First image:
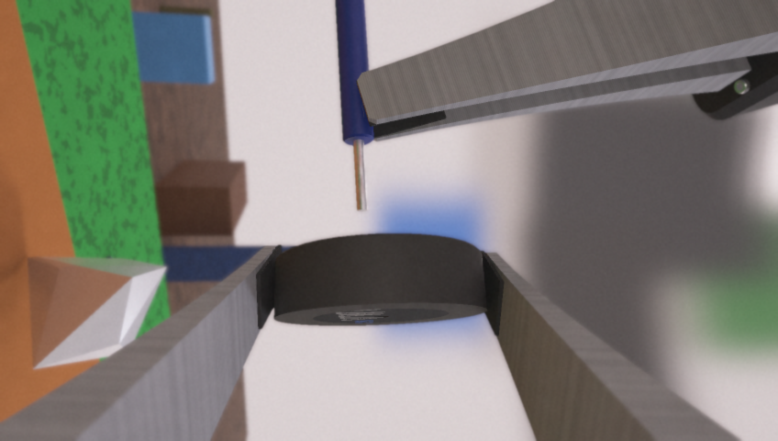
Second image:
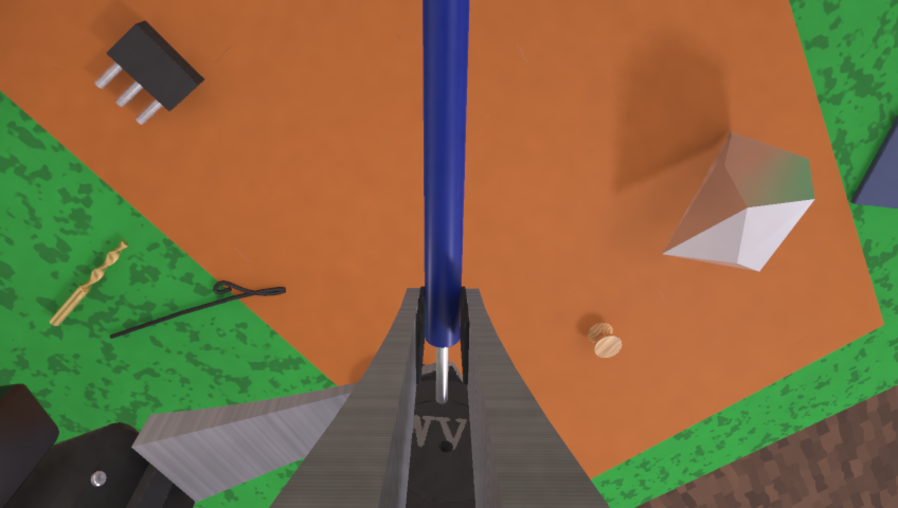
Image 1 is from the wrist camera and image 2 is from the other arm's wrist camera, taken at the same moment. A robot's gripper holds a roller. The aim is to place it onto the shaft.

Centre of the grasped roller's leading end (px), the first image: (379, 259)
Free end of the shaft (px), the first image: (362, 210)
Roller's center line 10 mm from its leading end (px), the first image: (380, 295)
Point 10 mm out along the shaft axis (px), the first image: (364, 245)
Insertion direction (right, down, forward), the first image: [-0.07, -0.98, 0.19]
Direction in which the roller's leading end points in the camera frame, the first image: [-0.04, -0.96, 0.29]
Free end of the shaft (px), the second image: (441, 399)
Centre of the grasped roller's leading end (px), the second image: (446, 446)
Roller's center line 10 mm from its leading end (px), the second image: (441, 470)
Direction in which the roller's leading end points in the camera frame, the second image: [0.12, -0.87, -0.48]
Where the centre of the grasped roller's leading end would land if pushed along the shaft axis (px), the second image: (446, 409)
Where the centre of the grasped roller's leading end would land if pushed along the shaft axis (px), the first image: (375, 210)
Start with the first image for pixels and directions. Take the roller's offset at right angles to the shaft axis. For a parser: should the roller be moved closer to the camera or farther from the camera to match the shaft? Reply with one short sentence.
It should be moved closer to the camera.
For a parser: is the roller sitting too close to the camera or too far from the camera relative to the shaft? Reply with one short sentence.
It is too far from the camera.
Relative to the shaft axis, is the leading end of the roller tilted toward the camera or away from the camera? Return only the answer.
Away
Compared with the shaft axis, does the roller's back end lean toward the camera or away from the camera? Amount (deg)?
6° toward
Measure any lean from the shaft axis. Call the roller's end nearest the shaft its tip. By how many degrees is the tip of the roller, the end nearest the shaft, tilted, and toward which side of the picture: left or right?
2° to the right
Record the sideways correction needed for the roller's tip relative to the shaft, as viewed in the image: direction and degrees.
Left, 2°
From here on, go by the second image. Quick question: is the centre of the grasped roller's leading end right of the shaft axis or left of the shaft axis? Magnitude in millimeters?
1.4 mm right
